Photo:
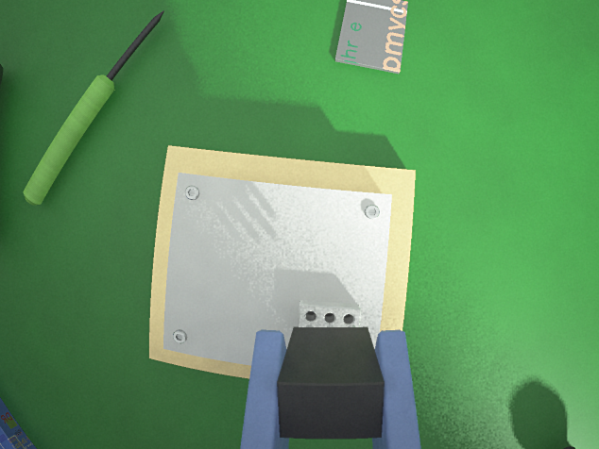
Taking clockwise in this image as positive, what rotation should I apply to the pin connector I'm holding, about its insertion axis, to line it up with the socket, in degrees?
+5°
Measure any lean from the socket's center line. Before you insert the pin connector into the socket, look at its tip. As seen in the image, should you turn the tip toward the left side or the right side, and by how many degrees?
The left side, 3 degrees
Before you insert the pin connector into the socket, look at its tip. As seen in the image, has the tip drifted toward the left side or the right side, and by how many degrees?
The right side, 3 degrees
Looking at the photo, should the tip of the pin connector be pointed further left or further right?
It should be pointed further left.
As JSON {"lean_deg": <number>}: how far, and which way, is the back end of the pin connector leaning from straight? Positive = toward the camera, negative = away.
{"lean_deg": -3}
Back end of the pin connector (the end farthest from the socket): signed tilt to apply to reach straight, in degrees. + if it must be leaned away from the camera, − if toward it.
-3°
